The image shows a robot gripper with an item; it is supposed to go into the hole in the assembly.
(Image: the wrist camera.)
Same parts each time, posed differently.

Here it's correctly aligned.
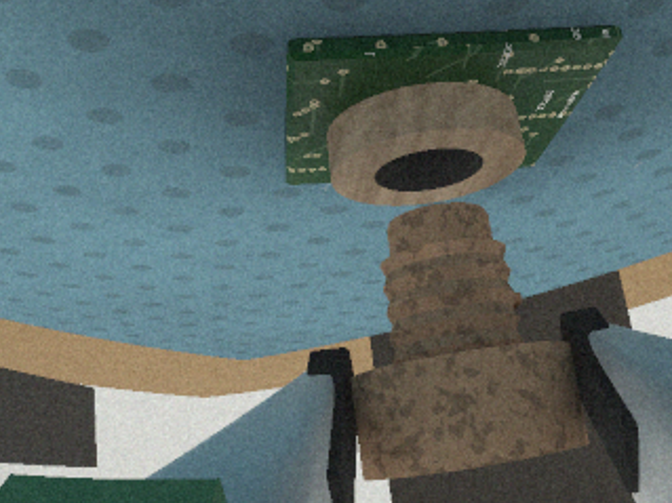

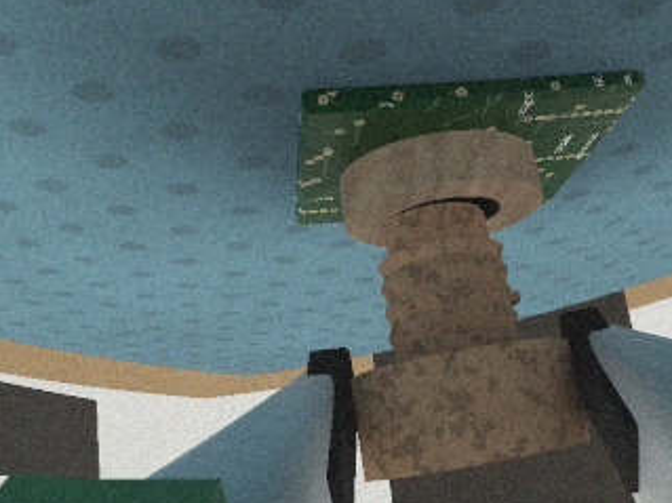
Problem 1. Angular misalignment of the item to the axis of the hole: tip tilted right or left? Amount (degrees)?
1° left

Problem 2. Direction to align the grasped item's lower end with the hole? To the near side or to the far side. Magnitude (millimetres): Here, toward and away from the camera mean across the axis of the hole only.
0.2 mm to the far side
